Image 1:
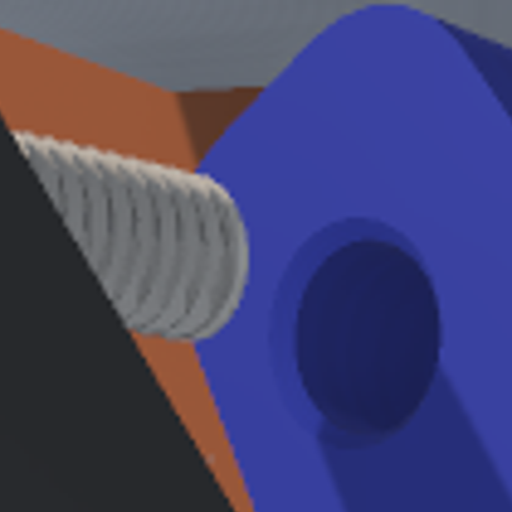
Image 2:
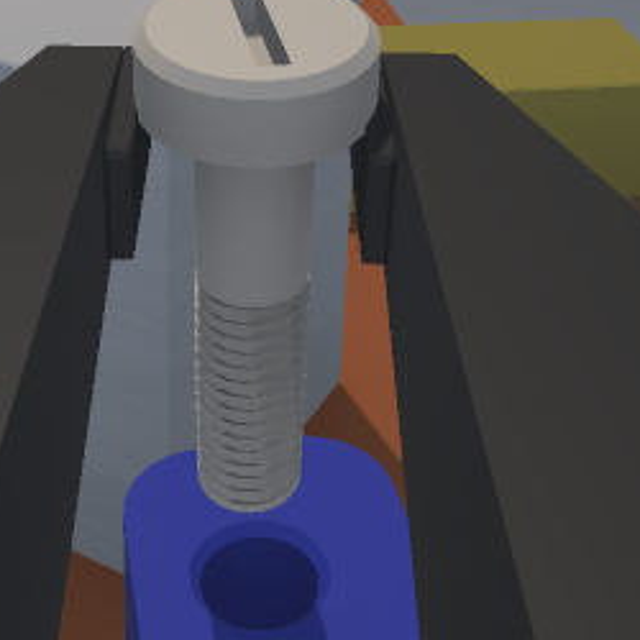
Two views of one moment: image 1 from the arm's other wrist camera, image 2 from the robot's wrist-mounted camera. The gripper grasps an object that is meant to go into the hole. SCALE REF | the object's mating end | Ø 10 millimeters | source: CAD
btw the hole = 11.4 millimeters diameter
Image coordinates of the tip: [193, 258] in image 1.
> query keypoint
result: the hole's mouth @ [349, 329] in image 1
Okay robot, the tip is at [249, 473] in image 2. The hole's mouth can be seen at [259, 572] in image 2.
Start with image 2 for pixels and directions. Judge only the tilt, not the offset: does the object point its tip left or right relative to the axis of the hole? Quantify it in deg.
0°
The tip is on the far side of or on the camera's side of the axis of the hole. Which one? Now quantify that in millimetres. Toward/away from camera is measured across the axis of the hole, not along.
2.2 mm to the far side
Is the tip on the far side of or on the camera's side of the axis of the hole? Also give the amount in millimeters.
2.2 mm to the far side
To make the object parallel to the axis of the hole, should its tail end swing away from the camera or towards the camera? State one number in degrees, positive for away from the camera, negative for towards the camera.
6
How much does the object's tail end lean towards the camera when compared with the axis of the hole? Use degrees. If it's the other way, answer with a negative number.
6
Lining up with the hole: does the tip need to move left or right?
right
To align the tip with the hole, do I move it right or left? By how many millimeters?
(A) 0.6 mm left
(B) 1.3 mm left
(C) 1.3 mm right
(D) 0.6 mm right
C
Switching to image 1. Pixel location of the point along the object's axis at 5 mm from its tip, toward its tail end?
[125, 242]
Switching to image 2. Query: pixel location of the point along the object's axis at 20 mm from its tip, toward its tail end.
[252, 306]
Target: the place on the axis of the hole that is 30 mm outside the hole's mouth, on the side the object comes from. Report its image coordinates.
[267, 304]
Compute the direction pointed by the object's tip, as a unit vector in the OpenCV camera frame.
[-0.02, 0.88, 0.47]
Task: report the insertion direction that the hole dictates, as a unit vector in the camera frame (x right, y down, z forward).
[-0.02, 0.93, 0.37]
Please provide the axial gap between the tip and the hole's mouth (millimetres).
9.9
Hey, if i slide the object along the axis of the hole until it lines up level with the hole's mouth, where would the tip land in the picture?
[247, 555]
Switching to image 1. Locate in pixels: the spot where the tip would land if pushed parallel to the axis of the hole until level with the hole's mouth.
[326, 304]
